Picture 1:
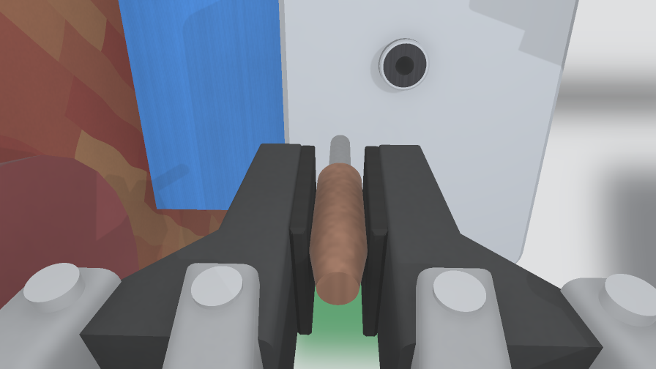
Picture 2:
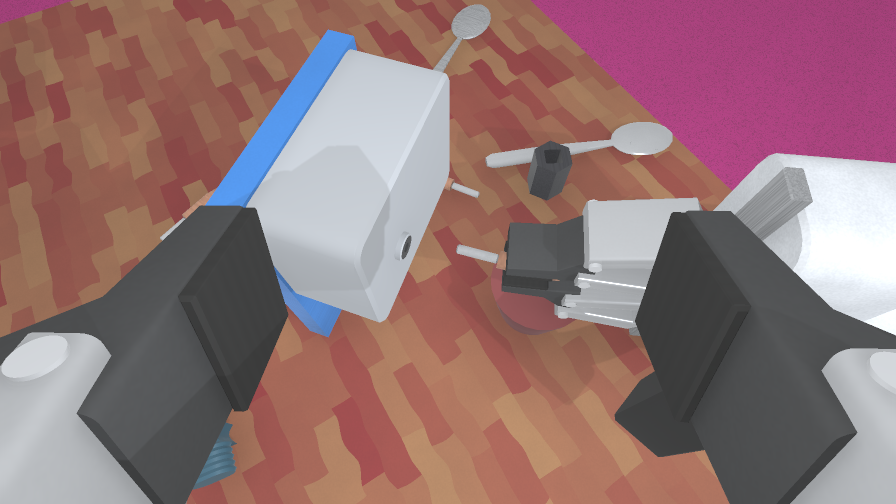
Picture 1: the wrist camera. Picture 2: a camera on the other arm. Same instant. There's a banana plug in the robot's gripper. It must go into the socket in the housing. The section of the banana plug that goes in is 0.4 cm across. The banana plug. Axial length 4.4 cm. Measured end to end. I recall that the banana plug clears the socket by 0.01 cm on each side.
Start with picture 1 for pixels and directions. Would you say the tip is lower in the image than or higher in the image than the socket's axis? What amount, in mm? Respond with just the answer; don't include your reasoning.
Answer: Lower, 13.1 mm

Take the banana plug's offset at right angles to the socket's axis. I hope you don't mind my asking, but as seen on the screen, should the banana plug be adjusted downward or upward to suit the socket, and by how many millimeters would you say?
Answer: Upward, 13.1 mm

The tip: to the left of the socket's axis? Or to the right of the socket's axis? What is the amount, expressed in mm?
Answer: Left, 14.4 mm

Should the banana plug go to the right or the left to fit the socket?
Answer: It should go to the right.

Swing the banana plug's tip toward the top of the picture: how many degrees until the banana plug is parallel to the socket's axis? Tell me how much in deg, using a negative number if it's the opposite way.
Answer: -3
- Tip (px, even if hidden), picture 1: x=340, y=143
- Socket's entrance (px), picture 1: x=404, y=65
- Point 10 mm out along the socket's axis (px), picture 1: x=411, y=73
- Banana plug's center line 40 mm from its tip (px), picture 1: x=338, y=265
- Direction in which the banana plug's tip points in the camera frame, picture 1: [0.03, -0.46, 0.89]
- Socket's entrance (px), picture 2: x=406, y=247
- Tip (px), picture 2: x=456, y=248
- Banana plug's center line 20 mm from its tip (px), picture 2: x=502, y=260
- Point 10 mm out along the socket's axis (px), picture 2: x=430, y=255
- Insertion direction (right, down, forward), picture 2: [-0.94, -0.30, 0.15]
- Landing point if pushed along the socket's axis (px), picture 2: x=420, y=237
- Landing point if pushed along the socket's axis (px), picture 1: x=340, y=121

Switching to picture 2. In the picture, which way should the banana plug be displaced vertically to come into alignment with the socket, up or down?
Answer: Down

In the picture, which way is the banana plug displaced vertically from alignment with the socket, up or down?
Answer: Up
